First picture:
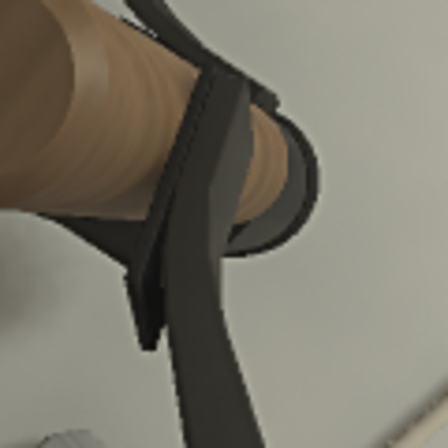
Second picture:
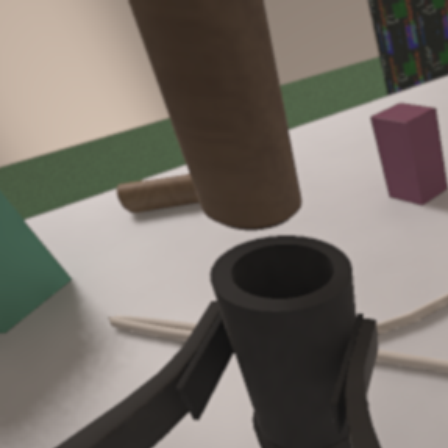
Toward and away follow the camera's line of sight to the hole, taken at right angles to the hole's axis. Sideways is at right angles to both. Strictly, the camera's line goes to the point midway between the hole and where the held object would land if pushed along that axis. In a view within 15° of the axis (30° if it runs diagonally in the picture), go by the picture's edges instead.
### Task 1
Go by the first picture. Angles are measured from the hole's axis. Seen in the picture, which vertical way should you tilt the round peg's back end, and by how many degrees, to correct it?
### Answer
Down, 2°
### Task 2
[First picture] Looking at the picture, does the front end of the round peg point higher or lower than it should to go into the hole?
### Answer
lower
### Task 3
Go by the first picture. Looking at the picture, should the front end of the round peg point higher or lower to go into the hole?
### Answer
higher
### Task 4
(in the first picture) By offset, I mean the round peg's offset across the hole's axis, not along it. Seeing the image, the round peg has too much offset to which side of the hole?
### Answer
The right
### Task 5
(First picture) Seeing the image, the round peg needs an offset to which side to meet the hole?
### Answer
The left
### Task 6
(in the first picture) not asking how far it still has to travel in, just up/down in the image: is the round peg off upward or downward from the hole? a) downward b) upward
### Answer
b
